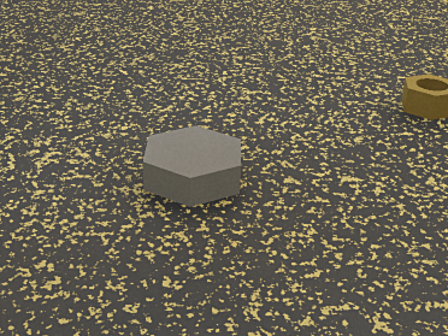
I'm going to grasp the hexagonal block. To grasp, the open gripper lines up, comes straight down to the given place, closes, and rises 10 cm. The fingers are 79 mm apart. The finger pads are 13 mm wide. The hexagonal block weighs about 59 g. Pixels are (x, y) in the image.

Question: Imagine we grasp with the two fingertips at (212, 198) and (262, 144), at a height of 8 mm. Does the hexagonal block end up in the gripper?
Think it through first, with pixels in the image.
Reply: Way in: clear.
The fingers overlap it by 12 mm from their tips.
They meet a corner or a slope.
That's too steep for friction to hold.
Answer: No
